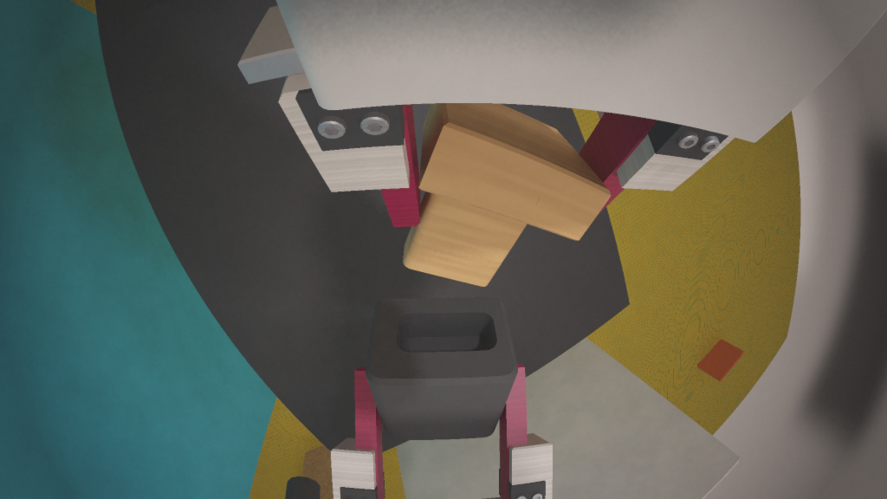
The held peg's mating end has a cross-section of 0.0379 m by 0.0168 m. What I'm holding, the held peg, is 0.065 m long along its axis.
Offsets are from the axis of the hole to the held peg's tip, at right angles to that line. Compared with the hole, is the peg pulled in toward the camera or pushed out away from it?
Pushed out

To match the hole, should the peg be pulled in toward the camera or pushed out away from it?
Pulled in

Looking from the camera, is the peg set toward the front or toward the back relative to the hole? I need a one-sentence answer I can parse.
It is set toward the back.

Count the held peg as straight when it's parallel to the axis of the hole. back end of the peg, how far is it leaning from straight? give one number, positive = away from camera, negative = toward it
-2°

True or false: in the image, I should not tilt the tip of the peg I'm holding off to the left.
True

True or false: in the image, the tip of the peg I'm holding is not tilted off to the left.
False

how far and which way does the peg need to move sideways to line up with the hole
1 mm right

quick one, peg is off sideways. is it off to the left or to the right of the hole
to the left
